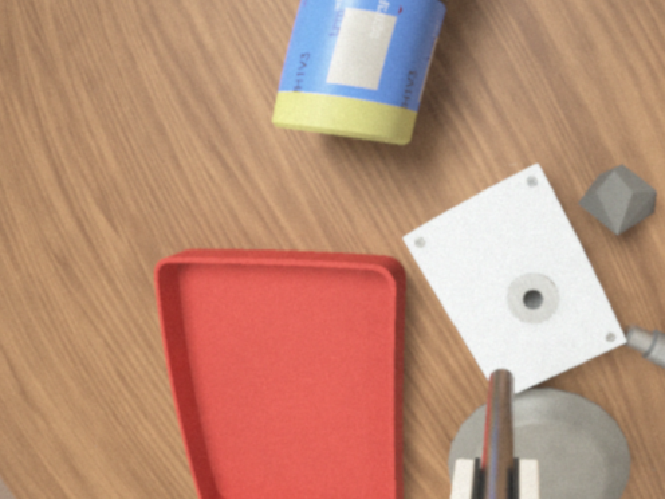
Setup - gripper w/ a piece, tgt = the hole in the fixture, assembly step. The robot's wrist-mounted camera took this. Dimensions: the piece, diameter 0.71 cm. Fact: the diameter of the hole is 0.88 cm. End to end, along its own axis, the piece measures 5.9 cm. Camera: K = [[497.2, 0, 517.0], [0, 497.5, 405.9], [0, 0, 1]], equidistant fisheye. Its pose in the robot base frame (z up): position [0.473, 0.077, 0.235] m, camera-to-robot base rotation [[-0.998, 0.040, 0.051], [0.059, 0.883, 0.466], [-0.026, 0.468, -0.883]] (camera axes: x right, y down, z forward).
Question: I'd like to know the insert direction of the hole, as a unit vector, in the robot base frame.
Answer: [0.00, 0.00, -1.00]

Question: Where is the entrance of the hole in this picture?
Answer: (532, 299)

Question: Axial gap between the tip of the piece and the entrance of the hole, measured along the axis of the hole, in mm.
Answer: 75.0 mm

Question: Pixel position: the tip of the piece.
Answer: (501, 377)

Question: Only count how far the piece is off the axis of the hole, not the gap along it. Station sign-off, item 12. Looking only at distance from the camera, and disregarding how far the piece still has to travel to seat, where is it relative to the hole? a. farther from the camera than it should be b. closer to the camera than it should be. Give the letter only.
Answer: a

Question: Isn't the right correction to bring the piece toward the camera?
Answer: Yes

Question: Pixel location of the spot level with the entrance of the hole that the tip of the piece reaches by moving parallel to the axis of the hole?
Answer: (511, 302)

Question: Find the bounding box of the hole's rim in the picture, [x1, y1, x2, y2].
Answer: [522, 289, 543, 309]

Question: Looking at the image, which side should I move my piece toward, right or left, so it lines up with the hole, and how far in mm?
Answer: Right, 8.7 mm

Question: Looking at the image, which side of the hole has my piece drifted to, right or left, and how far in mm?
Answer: Left, 8.7 mm

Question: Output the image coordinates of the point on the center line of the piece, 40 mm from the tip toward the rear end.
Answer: (497, 478)

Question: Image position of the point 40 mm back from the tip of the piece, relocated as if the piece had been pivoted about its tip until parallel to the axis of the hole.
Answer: (491, 458)

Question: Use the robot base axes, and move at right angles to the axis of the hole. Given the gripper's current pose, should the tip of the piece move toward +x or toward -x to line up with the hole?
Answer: -x

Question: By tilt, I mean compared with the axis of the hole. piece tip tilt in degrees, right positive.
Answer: -2

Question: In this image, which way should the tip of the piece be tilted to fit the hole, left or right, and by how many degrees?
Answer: Right, 2 degrees

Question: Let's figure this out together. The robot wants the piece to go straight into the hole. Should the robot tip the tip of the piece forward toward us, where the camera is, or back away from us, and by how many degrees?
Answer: Back away from us, 8 degrees.

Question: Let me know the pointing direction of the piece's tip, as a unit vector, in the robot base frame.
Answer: [0.02, -0.14, -0.99]

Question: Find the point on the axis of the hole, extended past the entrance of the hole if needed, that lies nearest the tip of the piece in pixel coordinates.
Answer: (533, 372)
